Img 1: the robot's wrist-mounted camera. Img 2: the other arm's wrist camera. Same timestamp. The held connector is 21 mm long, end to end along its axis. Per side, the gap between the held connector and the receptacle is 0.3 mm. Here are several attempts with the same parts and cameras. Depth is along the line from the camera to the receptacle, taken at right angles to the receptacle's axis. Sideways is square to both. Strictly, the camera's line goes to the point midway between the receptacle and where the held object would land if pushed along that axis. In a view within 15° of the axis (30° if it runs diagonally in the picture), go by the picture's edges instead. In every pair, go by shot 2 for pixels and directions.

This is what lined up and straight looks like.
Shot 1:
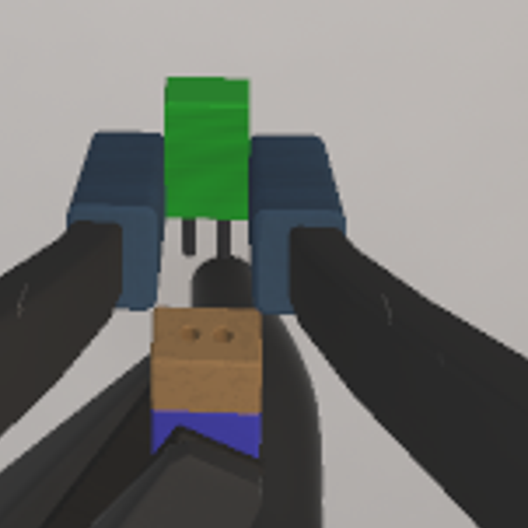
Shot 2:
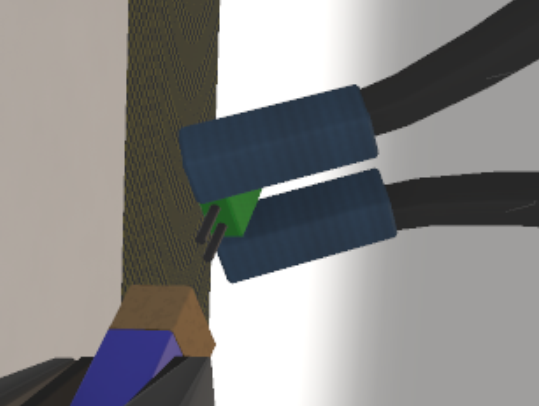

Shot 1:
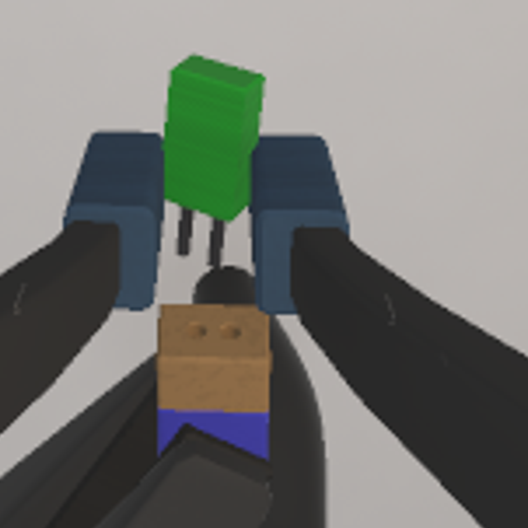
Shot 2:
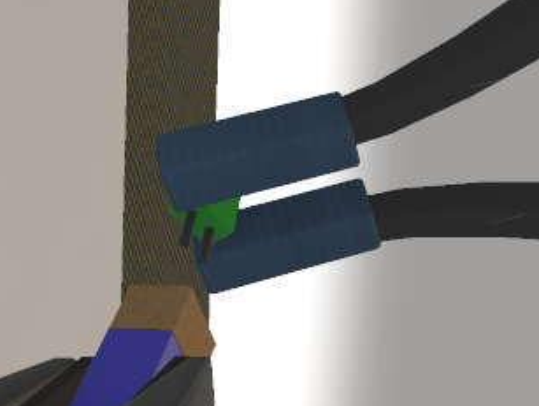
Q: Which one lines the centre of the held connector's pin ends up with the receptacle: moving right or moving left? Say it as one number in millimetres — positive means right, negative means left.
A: 1
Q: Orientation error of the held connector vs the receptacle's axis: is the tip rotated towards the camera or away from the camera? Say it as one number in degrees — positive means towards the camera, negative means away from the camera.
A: 11
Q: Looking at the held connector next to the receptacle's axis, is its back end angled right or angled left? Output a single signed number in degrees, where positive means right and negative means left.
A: -7
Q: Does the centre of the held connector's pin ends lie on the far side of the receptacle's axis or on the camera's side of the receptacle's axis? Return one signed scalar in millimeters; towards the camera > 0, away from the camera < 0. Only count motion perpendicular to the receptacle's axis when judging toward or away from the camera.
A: 1
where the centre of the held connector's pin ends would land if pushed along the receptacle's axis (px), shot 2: x=168, y=305

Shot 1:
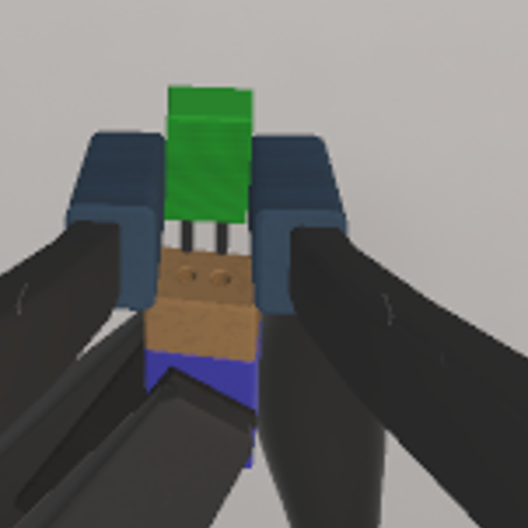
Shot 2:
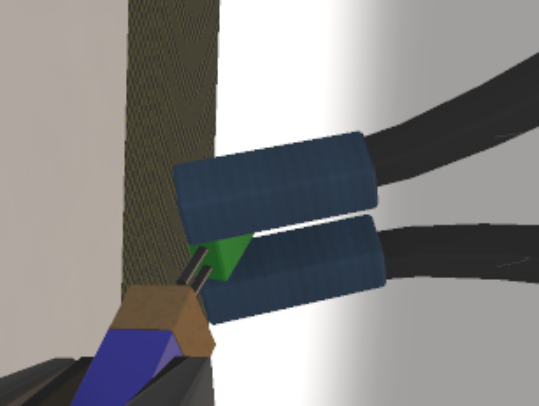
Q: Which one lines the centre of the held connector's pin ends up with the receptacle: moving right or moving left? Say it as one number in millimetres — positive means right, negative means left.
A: 0
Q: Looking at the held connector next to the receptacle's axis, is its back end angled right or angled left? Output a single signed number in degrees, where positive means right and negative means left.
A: 6
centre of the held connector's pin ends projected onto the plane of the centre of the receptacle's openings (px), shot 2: x=174, y=314

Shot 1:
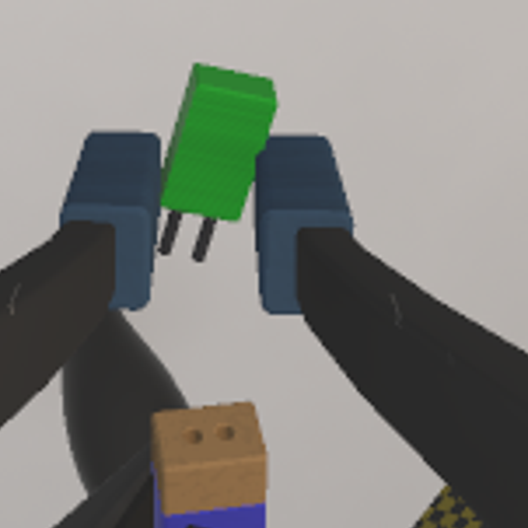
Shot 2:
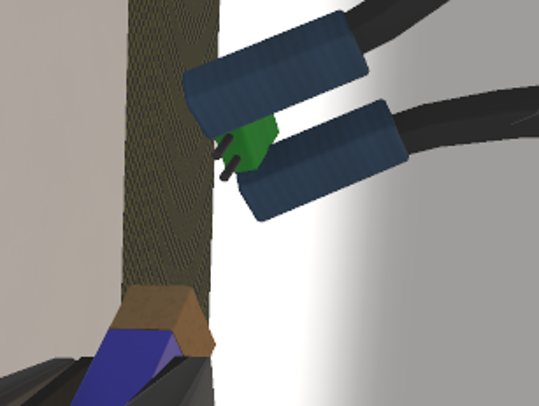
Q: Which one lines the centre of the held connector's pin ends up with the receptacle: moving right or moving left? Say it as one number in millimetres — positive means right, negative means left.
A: 3
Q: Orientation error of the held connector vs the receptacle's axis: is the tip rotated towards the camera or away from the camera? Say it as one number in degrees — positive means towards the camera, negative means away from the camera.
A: 16
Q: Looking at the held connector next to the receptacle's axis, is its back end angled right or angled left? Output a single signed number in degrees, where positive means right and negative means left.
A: 4
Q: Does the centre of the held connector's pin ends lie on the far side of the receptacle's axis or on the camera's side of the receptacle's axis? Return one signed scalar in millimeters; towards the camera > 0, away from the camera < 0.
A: 1
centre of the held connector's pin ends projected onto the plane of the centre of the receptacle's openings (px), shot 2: x=157, y=299

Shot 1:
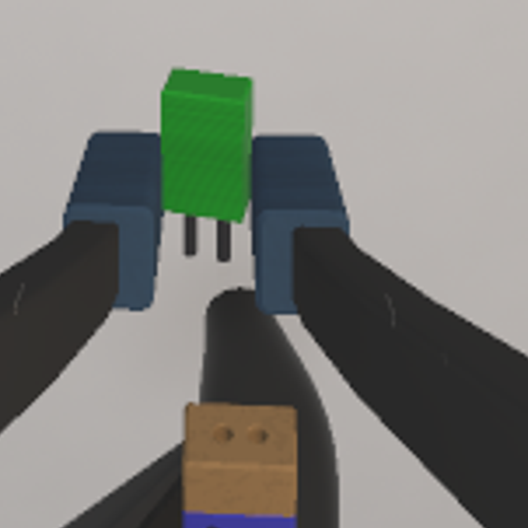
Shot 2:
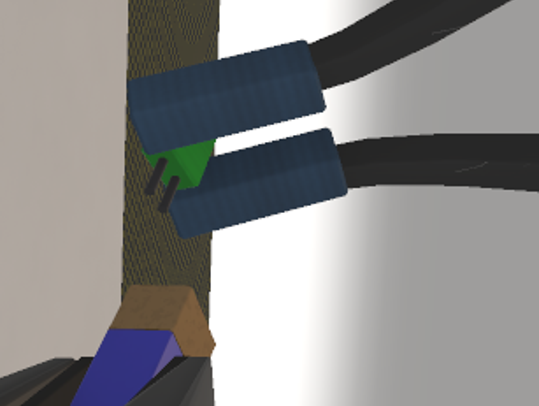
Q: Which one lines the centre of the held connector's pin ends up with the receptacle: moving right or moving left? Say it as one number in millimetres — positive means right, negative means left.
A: 8
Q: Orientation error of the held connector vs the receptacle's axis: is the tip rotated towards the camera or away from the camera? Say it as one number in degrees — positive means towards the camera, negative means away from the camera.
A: 2
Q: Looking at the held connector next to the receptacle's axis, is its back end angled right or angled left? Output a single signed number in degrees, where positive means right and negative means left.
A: -3
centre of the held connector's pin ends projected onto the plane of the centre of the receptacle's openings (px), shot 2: x=107, y=294

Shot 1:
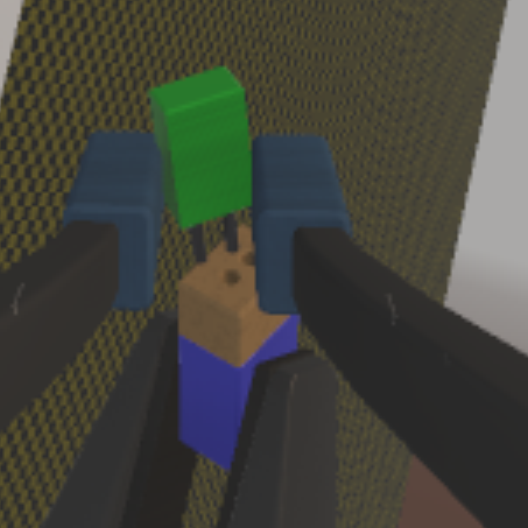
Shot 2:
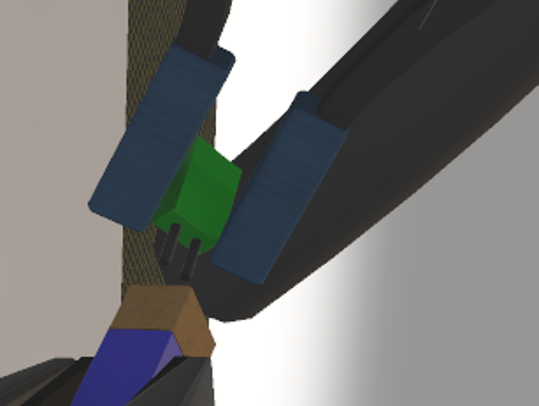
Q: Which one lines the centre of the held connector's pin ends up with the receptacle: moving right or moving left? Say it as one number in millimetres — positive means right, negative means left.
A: 2
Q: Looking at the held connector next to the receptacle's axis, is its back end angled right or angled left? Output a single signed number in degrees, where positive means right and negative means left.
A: -6
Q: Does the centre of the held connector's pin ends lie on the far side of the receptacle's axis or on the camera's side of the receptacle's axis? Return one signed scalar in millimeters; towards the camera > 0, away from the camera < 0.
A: 3
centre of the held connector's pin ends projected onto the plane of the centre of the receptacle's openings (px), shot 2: x=163, y=295
